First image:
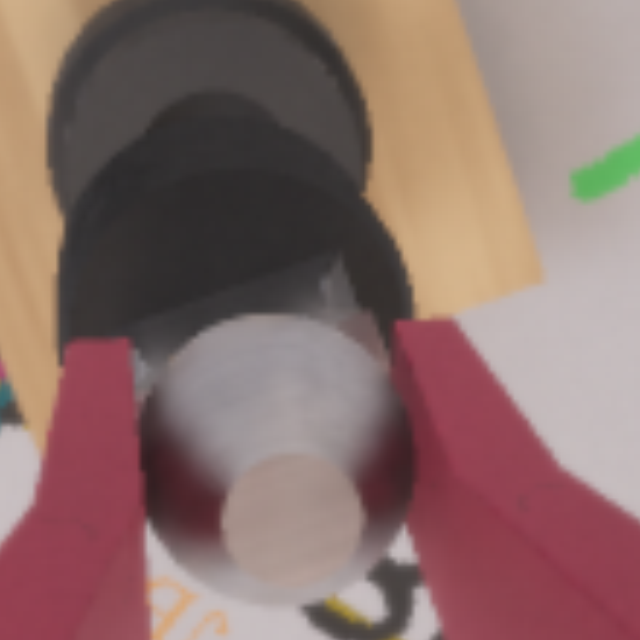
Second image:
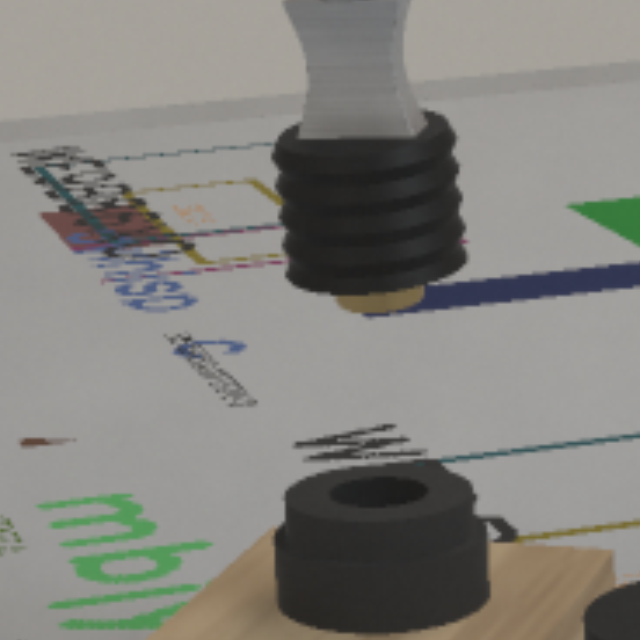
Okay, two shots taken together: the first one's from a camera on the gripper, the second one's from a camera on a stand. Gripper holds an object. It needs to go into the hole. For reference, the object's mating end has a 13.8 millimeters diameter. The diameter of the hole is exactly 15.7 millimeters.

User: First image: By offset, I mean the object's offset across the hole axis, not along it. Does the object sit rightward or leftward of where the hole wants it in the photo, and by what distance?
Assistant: Leftward, 2 mm
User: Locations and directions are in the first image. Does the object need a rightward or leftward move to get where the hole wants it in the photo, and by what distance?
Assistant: Rightward, 2 mm
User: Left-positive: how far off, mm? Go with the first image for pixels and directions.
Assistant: 2 mm
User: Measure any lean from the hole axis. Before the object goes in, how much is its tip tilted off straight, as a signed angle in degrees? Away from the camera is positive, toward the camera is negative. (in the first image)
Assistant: +6°
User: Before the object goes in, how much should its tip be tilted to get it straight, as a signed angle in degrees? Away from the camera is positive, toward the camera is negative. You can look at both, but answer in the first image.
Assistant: -6°
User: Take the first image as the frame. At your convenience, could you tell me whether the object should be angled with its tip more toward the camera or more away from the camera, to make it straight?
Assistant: Toward
